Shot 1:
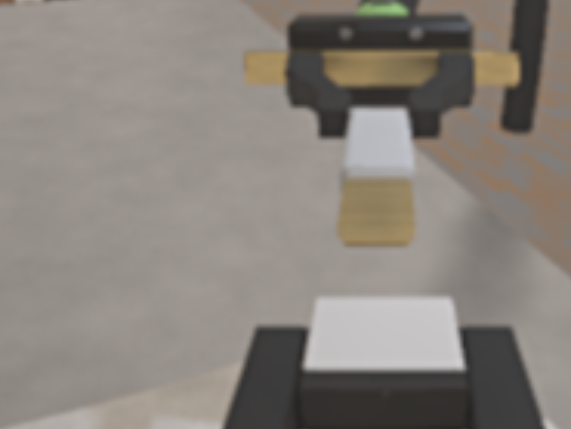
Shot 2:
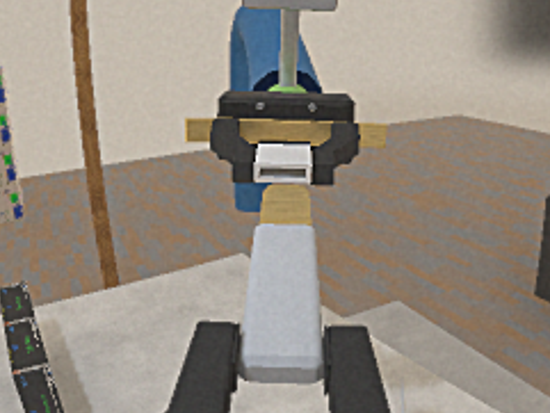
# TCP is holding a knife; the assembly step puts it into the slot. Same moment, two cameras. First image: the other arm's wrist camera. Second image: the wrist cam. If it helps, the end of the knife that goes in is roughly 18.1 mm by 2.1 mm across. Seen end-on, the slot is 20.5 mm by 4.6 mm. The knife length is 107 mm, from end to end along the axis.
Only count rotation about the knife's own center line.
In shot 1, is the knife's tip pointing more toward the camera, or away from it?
Toward
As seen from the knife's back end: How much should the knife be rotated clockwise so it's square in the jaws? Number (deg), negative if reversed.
0.0
